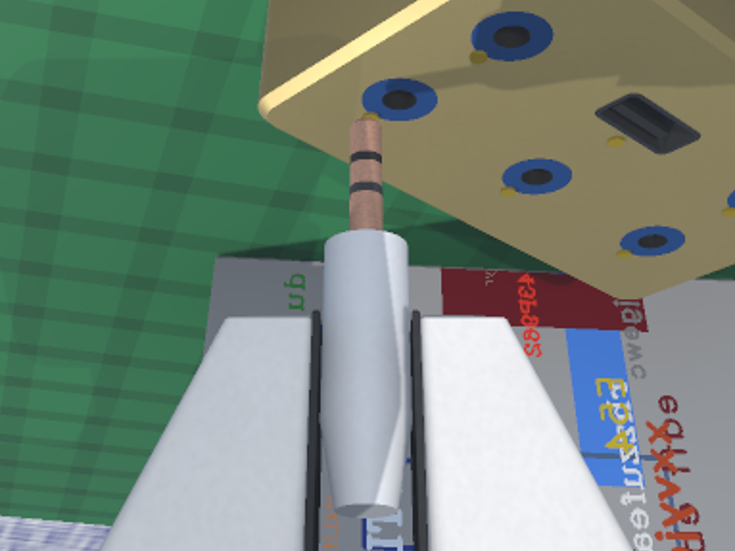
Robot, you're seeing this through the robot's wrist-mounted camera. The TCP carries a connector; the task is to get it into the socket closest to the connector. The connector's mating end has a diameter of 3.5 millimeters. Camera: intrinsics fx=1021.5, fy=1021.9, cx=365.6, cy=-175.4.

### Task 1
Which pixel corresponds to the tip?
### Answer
x=366, y=123
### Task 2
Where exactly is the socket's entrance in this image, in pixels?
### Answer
x=399, y=100
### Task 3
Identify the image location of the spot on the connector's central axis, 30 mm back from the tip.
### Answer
x=366, y=420
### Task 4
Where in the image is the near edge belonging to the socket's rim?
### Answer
x=399, y=90
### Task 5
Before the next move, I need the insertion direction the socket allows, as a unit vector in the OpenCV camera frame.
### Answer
[0.01, -0.67, 0.74]
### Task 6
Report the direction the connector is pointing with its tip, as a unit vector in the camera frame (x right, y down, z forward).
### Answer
[0.00, -0.71, 0.71]
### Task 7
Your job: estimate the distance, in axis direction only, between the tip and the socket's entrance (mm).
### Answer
3.9 mm
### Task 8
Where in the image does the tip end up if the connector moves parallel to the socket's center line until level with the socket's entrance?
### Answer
x=366, y=93
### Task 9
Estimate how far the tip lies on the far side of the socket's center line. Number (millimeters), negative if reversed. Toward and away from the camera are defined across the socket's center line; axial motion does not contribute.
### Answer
-1.3
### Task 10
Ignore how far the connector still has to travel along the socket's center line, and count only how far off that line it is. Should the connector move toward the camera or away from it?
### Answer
away
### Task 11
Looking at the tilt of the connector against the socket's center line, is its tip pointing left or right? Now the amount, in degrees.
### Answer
Left, 1°
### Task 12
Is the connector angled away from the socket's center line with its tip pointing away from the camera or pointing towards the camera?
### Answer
Towards
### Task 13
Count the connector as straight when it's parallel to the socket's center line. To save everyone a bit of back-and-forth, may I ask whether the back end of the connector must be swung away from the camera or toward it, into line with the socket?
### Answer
Toward
